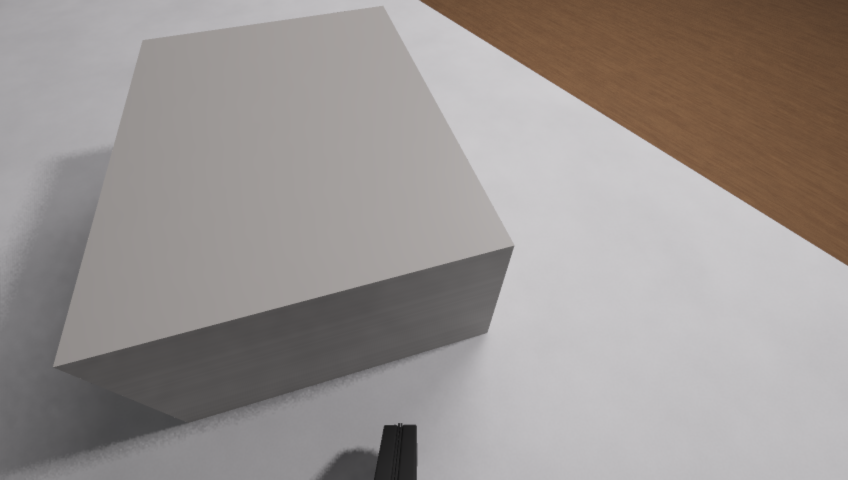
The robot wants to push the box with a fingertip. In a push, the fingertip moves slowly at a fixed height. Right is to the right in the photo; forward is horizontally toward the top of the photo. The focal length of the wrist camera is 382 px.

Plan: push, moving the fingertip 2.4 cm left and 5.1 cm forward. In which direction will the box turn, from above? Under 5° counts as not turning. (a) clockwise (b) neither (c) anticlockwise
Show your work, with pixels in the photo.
The push goes from (400, 438) to (352, 314).
In the photo, it goes mostly up.
The center of mass is at (303, 176). Projected to the push's height, it's at (314, 207).
The push's line passes through the center of mass.
Pushing up, through the center of mass, slides it with almost no turn.
Answer: b
